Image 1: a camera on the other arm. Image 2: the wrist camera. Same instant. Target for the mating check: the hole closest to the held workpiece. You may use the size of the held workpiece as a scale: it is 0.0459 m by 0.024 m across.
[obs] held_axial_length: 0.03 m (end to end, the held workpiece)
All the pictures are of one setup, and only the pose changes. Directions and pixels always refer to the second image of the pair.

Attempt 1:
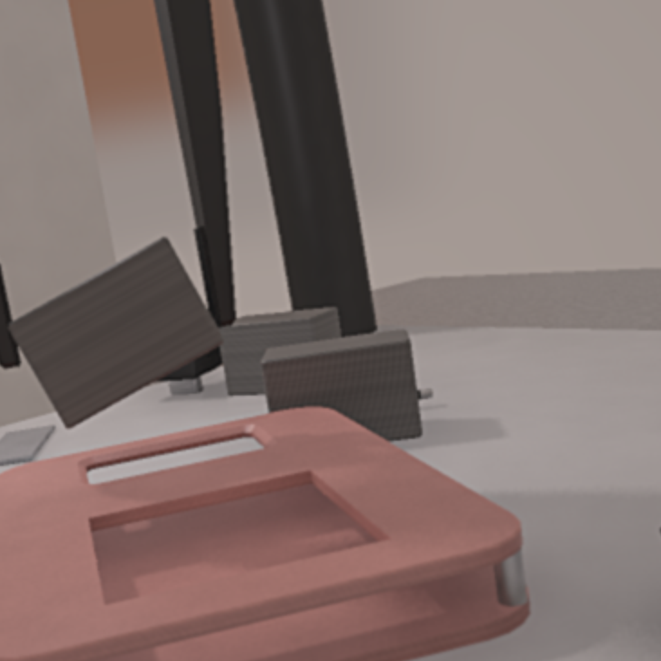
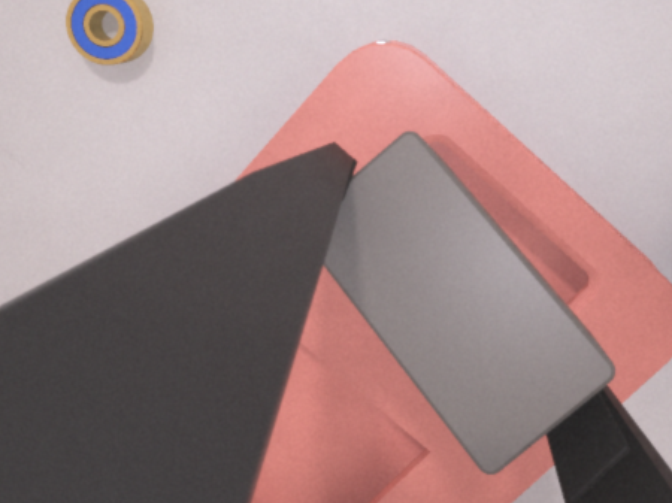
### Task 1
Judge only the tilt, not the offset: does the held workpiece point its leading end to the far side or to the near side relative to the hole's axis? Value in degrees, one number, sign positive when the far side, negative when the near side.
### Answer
20

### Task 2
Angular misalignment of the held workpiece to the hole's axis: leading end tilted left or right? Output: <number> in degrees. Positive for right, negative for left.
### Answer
4

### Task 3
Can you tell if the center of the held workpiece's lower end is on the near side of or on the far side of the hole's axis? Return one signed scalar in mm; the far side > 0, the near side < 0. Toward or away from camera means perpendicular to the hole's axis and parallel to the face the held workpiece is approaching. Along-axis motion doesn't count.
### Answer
-2.4

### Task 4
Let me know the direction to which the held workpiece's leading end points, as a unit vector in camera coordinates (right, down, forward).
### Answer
[0.19, 0.13, 0.97]

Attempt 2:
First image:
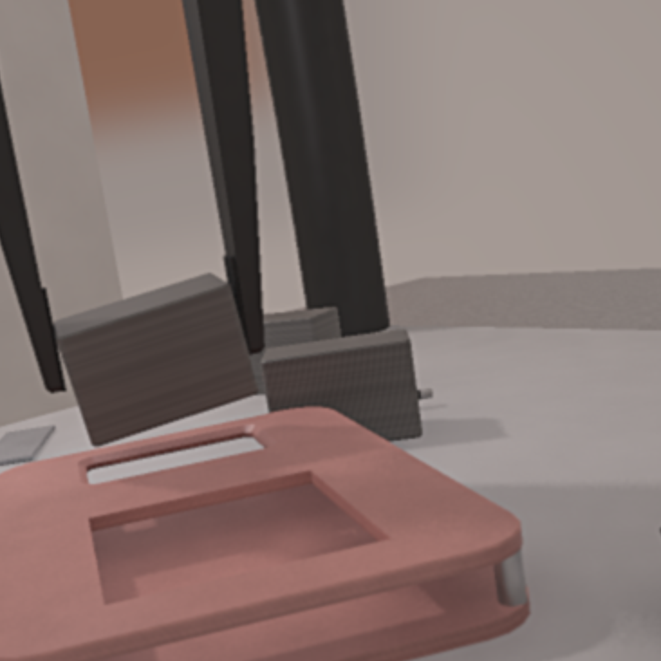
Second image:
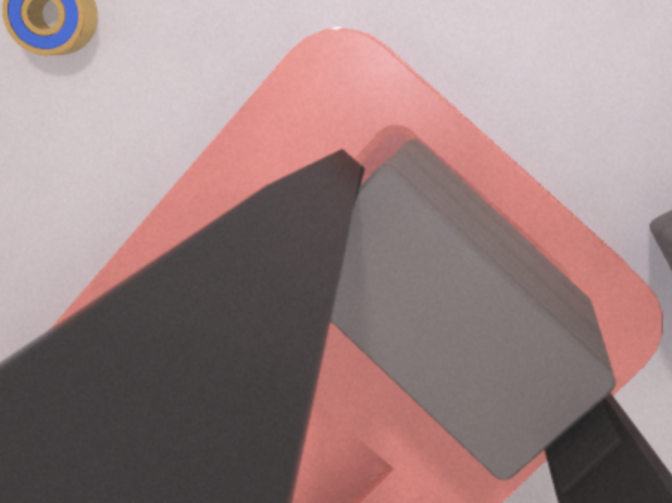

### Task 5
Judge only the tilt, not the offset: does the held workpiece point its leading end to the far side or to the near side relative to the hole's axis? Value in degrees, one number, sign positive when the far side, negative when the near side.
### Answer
2

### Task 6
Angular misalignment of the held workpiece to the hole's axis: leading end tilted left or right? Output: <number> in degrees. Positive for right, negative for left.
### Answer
9

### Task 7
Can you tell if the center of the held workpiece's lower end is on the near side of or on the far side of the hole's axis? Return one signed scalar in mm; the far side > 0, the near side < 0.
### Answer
-1.0

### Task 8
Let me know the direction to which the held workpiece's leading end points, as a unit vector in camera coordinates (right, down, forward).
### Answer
[0.18, -0.14, 0.97]

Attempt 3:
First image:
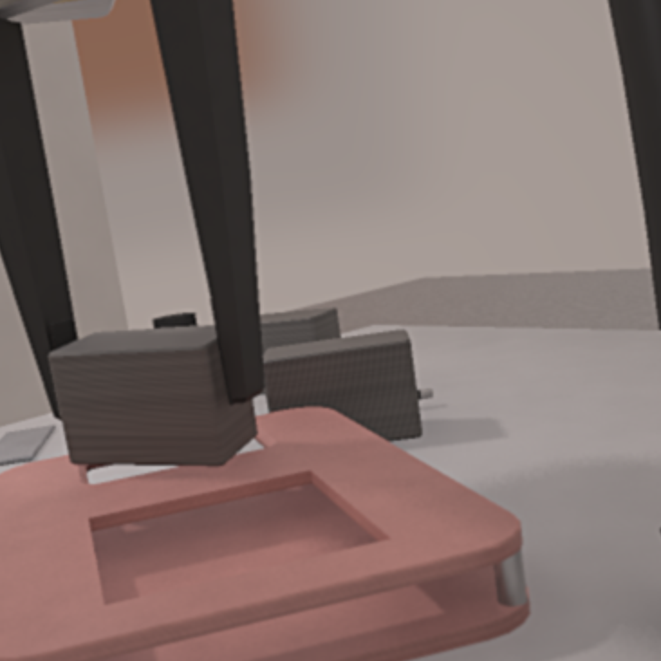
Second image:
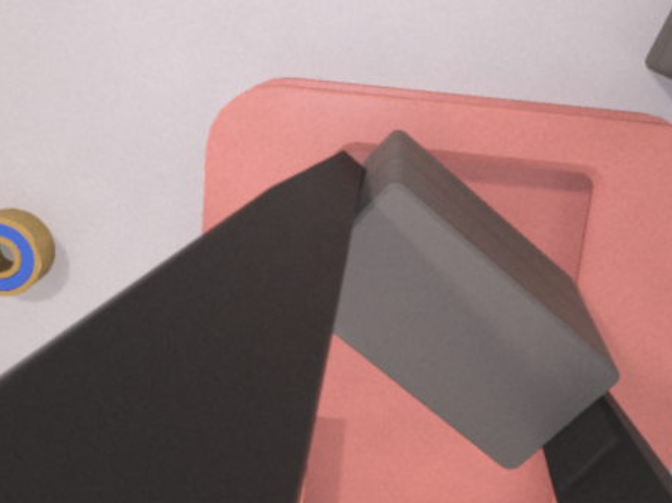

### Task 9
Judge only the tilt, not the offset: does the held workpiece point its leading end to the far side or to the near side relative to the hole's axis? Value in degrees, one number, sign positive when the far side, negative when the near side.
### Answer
-4

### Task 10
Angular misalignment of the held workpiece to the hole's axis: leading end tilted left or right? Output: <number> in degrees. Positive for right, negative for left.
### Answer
1

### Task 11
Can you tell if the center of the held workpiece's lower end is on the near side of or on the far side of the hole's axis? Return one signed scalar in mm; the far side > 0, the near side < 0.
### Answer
2.4

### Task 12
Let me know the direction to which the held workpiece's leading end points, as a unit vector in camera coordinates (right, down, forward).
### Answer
[0.03, -0.27, 0.96]

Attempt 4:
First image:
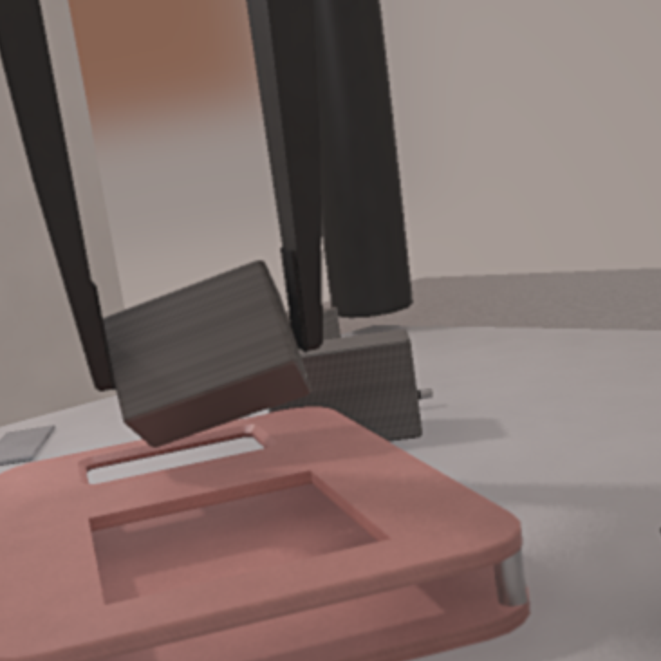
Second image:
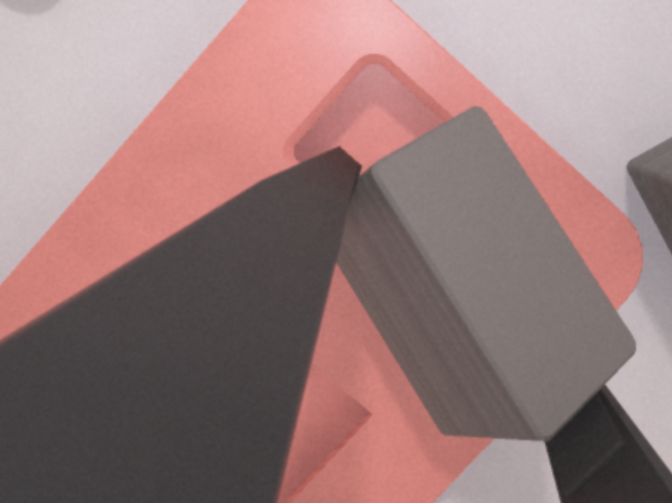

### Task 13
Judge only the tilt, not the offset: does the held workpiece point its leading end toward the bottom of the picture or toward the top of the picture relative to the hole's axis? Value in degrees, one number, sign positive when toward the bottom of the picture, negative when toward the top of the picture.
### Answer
26

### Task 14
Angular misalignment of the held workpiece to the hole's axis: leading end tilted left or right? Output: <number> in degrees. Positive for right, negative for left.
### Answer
-22

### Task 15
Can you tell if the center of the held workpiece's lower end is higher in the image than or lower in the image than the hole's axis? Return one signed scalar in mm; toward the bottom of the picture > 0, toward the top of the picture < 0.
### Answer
18.2

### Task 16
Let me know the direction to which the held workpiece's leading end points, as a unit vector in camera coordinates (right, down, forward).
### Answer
[-0.39, 0.34, 0.85]
